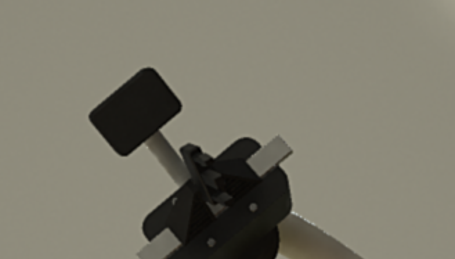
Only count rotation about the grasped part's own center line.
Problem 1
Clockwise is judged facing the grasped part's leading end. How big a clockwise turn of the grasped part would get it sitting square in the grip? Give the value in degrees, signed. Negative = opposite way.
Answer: -12

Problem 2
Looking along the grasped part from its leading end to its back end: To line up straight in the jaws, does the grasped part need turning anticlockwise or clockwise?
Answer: Anticlockwise

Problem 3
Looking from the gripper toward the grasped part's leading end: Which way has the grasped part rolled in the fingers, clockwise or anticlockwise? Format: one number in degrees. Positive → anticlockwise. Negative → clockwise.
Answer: +12
